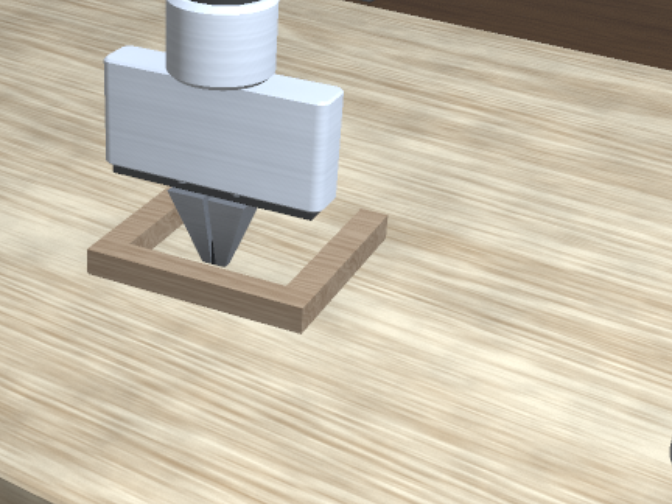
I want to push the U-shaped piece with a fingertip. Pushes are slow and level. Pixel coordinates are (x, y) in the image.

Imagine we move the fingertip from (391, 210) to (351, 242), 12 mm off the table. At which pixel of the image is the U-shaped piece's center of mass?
(229, 254)

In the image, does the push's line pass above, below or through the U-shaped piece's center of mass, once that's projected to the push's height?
Below it

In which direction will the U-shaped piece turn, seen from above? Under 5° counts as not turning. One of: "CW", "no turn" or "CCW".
CW
